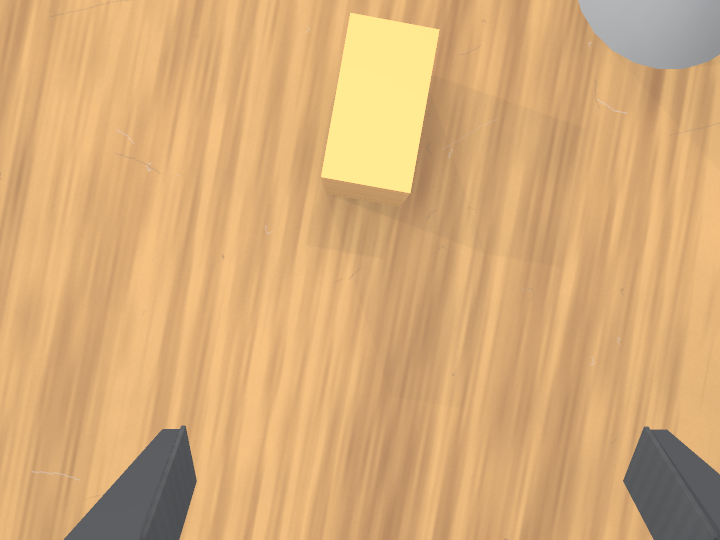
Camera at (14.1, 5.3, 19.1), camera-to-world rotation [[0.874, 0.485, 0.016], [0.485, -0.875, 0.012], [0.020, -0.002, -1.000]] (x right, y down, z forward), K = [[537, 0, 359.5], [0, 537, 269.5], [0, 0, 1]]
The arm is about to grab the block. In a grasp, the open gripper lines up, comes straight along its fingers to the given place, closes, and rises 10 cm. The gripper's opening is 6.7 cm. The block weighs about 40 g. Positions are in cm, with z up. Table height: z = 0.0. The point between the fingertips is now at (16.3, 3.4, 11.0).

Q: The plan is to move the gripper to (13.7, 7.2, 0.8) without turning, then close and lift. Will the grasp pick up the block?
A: No.

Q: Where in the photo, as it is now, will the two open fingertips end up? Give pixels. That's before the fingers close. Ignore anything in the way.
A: (265, 215) and (461, 217)

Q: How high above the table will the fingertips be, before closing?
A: 0.8 cm

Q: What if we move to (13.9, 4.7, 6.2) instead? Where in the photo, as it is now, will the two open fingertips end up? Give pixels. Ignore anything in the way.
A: (189, 287) and (467, 288)

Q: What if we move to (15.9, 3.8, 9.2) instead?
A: (213, 387) and (575, 388)

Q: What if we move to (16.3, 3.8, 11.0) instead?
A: (205, 428) and (646, 429)

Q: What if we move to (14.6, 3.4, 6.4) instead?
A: (184, 352) and (467, 353)

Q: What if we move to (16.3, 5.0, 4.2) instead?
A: (292, 318) and (531, 319)
